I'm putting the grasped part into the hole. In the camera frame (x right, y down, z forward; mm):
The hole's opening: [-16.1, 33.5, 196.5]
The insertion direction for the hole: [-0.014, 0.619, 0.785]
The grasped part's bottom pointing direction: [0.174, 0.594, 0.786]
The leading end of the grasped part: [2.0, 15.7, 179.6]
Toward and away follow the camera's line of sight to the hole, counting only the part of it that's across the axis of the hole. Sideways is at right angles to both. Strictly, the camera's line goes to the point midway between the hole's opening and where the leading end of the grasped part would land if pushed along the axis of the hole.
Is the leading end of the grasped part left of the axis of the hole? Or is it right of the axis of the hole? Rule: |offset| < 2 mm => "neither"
right
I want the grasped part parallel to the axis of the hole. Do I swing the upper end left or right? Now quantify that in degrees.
right, 11°
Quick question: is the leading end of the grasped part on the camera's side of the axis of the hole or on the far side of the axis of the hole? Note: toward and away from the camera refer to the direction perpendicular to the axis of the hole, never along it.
far side
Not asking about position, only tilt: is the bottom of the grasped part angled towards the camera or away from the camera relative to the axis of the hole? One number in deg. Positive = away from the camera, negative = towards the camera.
1
